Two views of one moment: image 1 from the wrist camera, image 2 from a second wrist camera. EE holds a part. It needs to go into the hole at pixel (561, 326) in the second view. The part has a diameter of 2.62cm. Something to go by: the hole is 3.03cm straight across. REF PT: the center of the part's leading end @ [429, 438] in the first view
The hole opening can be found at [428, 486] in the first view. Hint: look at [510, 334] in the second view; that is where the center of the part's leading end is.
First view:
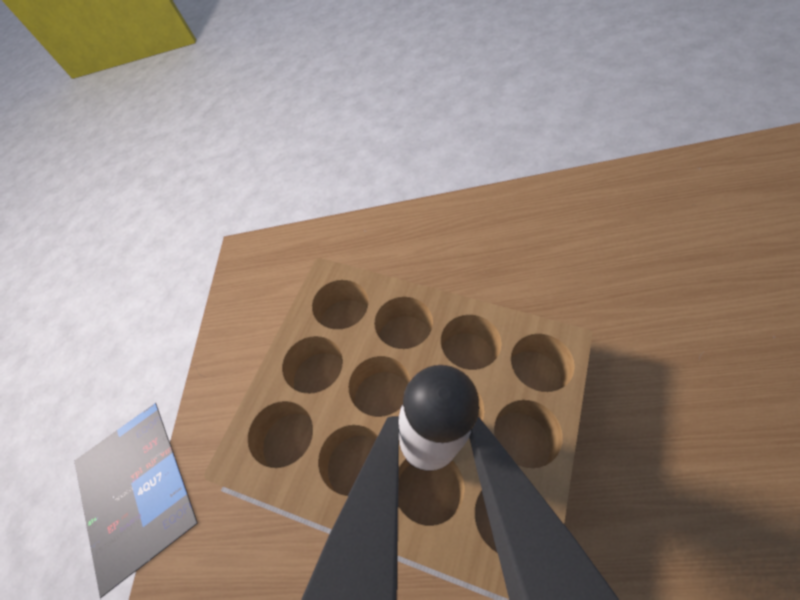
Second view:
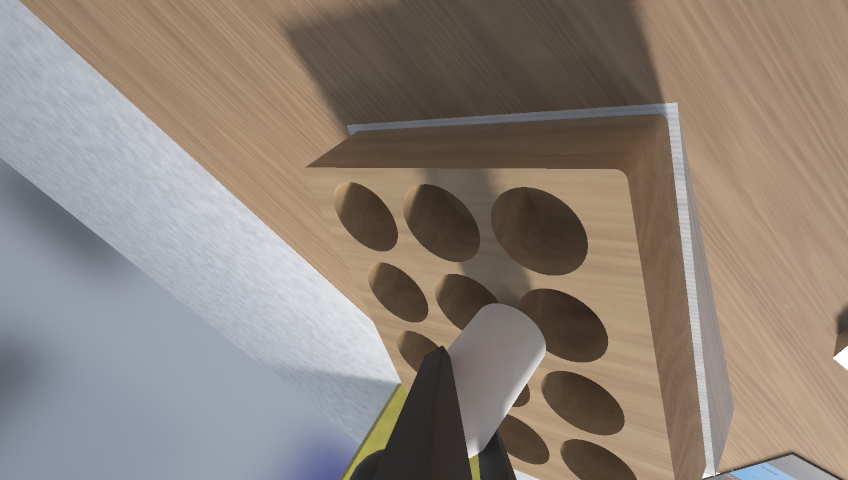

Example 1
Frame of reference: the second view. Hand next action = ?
Tilt the part's tail end 4° further from the camera, pivoting on its leading end. Shift the part 11.8 mm to the right and 15.3 mm nearer to the camera. Then slide it straight in.

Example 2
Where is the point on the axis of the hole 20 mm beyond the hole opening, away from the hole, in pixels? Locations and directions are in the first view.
[429, 480]

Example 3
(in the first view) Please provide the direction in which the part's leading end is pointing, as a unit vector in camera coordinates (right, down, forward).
[0.00, 0.44, 0.90]

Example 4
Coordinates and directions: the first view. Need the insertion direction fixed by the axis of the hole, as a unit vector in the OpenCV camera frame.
[0.04, 0.49, 0.87]

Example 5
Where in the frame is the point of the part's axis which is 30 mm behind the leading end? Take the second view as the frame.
[465, 395]

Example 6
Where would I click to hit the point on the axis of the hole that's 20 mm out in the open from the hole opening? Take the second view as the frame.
[532, 370]

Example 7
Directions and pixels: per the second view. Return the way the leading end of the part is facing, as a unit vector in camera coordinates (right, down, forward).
[0.56, -0.52, 0.65]

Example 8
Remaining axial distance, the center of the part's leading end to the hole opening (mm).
2.8 mm

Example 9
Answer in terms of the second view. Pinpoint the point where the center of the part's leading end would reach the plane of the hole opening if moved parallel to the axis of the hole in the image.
[514, 328]

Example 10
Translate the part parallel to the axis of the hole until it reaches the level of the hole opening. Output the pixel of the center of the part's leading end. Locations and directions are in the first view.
[429, 440]

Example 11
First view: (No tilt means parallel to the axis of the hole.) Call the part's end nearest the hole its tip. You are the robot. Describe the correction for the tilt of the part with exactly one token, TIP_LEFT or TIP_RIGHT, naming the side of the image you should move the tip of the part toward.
TIP_RIGHT
